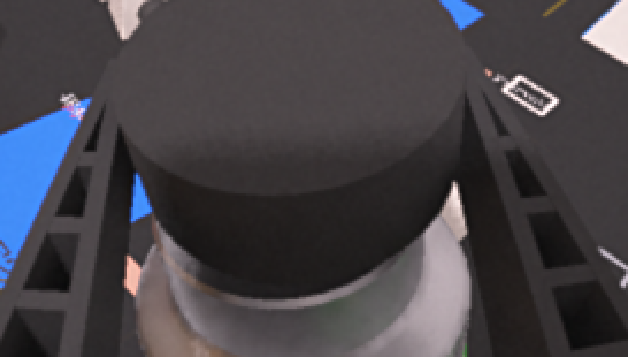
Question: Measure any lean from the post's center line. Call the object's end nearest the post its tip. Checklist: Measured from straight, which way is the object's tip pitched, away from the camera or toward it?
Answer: The tip is pitched 5° away from the camera.

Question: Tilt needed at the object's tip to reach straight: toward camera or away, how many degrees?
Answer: Toward, 5°

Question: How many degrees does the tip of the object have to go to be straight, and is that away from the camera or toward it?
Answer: 5°, toward the camera

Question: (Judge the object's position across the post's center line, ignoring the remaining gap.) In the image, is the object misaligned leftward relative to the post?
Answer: No

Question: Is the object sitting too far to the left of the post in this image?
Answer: No

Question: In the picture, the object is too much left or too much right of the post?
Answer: Too much right
